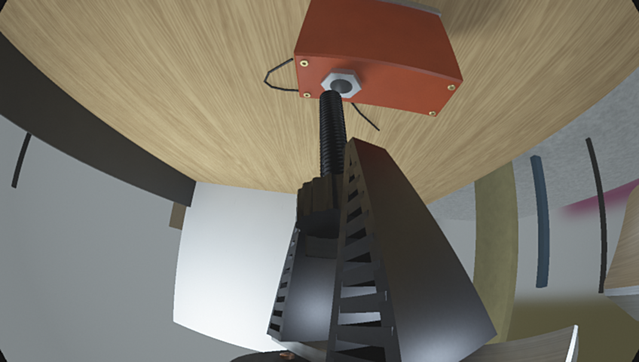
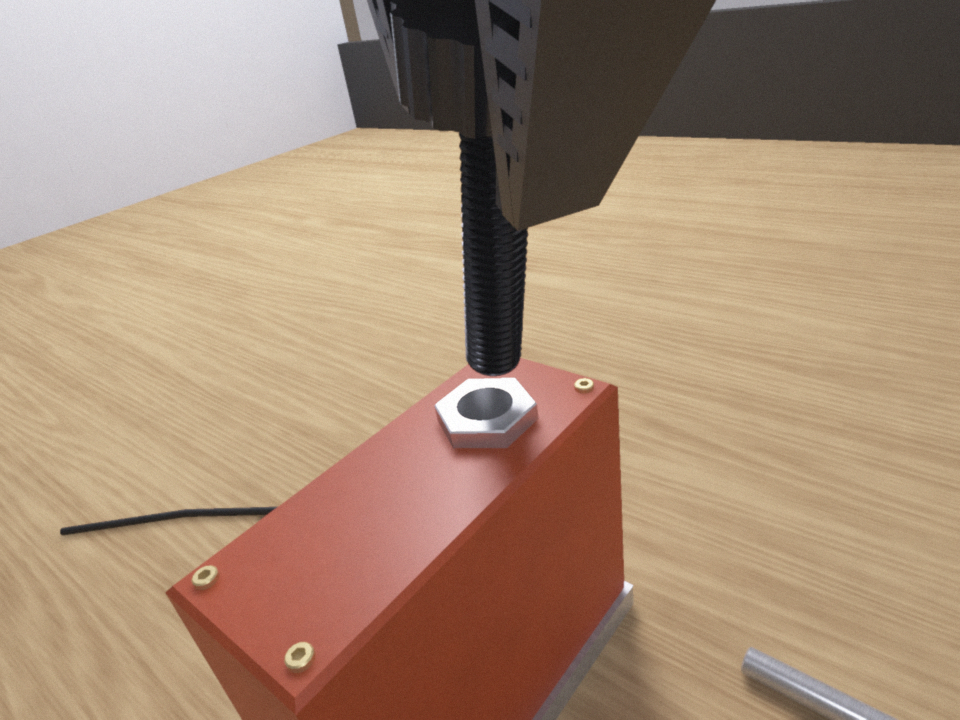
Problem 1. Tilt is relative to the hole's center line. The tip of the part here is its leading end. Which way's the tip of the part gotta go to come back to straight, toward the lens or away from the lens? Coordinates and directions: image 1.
Toward
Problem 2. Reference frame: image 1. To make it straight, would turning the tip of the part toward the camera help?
Yes
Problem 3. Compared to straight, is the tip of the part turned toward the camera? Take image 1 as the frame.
No
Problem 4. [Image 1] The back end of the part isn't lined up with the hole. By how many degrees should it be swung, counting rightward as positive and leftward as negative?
-7.2°
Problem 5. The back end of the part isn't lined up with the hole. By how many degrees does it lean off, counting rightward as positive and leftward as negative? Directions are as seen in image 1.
+7.2°
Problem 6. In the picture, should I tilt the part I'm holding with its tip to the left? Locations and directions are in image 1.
No
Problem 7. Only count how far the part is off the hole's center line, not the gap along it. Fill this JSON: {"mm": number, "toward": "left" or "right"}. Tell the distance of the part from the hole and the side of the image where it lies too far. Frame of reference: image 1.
{"mm": 5.0, "toward": "left"}
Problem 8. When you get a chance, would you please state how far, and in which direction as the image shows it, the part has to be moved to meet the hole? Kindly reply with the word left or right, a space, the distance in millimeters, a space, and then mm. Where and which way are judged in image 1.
right 5.0 mm
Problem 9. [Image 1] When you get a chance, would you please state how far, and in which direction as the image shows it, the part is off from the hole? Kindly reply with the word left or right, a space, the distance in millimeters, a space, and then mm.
left 5.0 mm
